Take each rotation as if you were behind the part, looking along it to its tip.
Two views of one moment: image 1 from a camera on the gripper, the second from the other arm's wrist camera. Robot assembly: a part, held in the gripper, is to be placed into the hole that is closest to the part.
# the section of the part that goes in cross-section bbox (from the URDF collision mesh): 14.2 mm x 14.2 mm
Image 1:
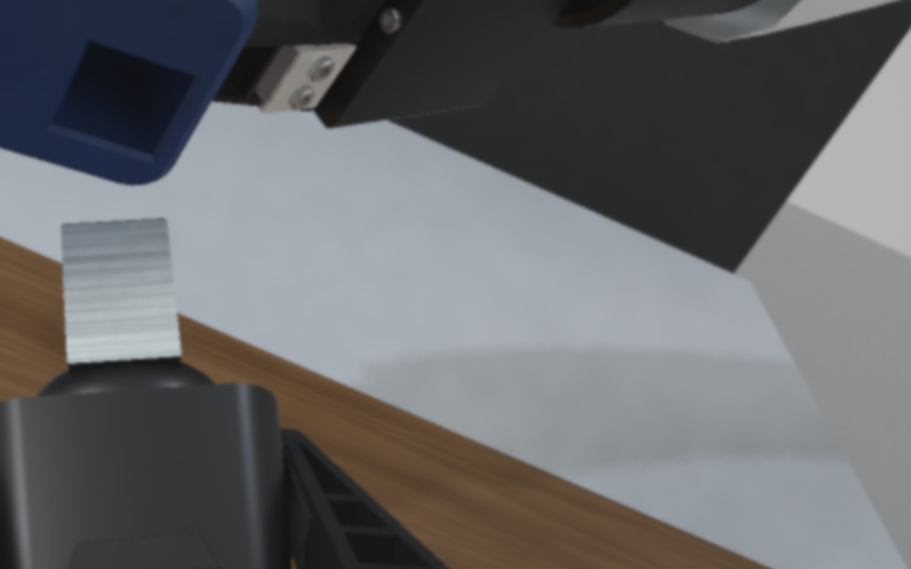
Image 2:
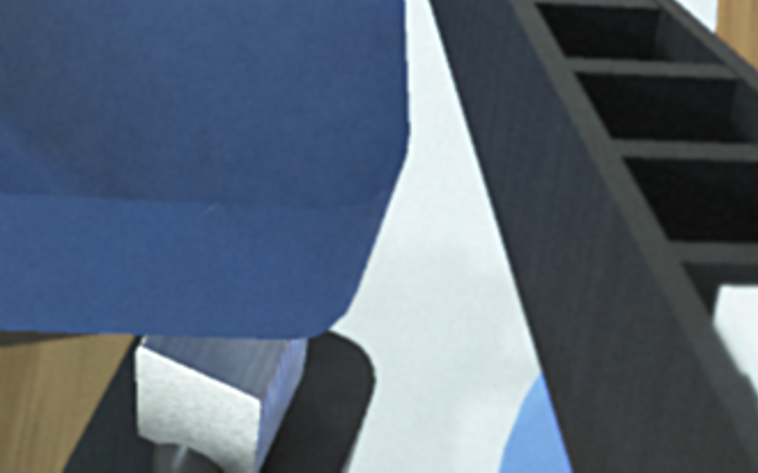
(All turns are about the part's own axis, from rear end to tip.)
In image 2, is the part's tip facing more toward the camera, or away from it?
Toward
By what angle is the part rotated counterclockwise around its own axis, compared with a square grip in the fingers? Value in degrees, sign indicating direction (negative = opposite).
5
